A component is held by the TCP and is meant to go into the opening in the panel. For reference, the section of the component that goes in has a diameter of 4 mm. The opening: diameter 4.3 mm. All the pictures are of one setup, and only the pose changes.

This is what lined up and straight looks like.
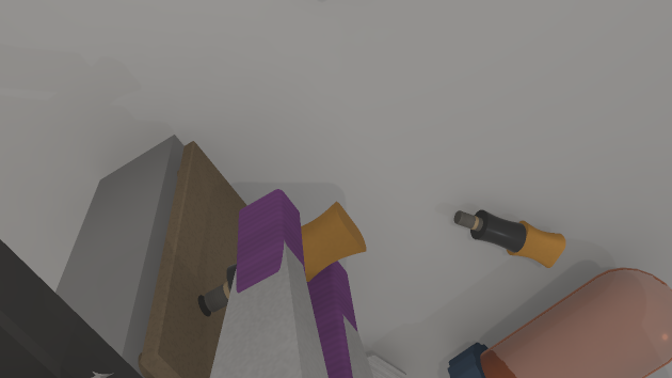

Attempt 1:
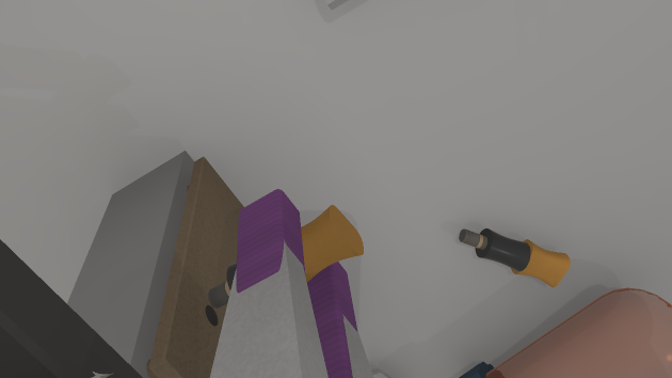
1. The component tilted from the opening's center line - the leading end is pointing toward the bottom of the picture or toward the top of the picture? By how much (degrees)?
Up, 1°
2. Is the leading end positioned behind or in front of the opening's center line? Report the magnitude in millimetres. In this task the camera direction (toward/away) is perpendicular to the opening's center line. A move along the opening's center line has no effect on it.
In front, 1.7 mm
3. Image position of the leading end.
(214, 299)
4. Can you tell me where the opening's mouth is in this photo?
(211, 315)

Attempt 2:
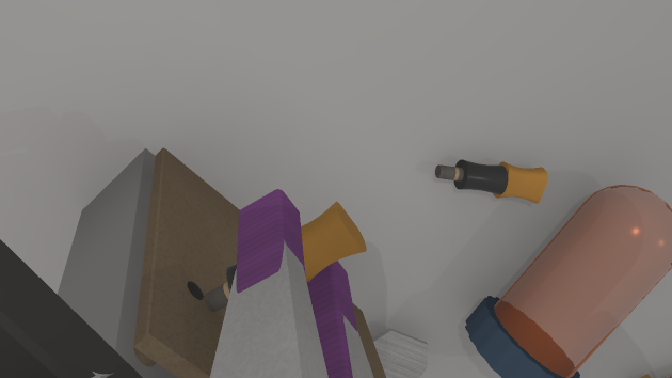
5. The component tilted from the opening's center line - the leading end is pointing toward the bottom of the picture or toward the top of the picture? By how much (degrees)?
Up, 13°
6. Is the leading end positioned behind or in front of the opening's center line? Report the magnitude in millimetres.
Behind, 0.4 mm
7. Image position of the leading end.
(209, 302)
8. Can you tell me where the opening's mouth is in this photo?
(195, 290)
